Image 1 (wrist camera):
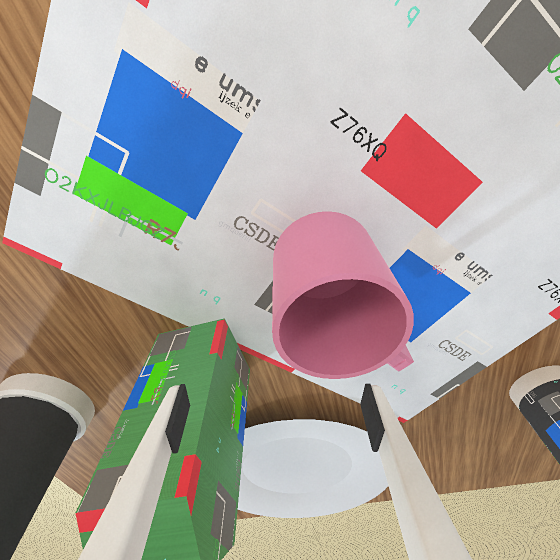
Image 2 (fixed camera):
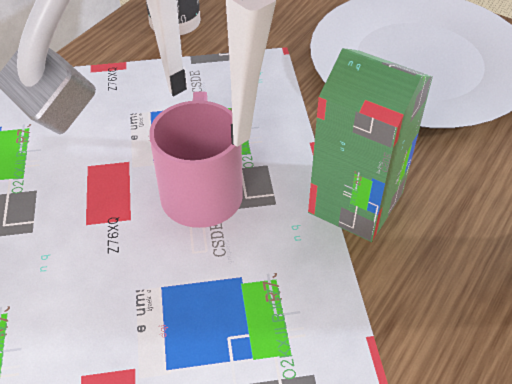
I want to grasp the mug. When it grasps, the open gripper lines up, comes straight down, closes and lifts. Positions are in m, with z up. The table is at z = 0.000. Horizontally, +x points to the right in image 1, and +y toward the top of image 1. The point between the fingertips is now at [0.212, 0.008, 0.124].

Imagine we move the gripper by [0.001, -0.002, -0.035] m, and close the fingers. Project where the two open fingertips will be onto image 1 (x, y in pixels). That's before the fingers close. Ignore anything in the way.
[209, 333] and [346, 333]

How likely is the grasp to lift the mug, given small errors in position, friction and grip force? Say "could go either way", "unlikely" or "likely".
unlikely

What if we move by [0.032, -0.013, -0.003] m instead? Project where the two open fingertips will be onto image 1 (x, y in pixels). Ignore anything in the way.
[274, 406] and [433, 405]

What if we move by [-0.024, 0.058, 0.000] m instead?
[63, 257] and [304, 257]

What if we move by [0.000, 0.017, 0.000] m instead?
[179, 361] and [369, 361]

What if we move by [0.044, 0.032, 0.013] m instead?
[317, 361] and [545, 360]

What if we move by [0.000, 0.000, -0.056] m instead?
[213, 302] and [337, 302]

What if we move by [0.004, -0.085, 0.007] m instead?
[220, 514] and [349, 512]

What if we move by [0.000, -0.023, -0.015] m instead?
[204, 397] and [347, 397]

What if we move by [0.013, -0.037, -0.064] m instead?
[244, 342] and [350, 342]
